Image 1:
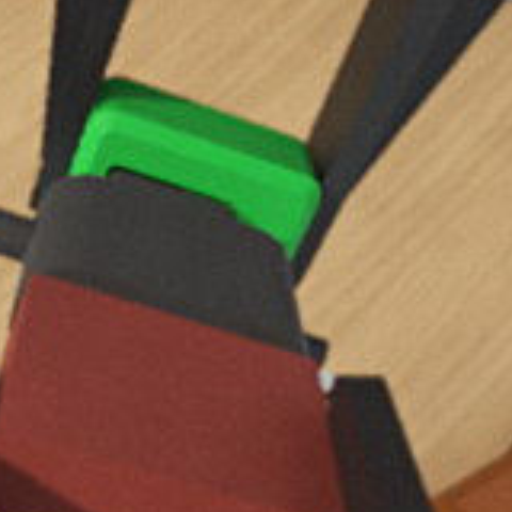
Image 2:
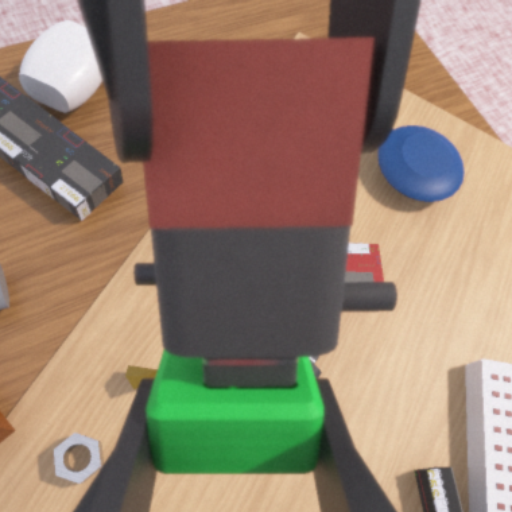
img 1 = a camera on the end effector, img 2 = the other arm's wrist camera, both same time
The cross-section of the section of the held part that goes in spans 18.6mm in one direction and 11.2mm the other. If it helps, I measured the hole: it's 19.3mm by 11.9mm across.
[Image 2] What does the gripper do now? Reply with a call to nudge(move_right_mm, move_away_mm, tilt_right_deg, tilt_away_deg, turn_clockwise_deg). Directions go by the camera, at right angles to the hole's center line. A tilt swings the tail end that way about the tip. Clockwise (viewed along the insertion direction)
nudge(0.1, 0.0, 1, 0, 0)
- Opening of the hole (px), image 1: (161,219)
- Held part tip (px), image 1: (161,220)
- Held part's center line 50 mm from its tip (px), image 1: (160,461)
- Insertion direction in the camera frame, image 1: [0.02, -0.46, 0.89]
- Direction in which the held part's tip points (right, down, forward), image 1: [0.01, -0.47, 0.88]
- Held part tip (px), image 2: (249,371)
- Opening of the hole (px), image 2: (250,372)
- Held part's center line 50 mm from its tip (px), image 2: (250,104)
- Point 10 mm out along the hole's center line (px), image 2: (250,330)
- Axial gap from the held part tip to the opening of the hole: 0.0003 m
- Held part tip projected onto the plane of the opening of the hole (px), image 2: (249,372)
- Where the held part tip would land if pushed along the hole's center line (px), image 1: (161,219)

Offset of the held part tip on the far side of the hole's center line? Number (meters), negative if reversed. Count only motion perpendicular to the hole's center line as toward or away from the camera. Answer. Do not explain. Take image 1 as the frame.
0.0000
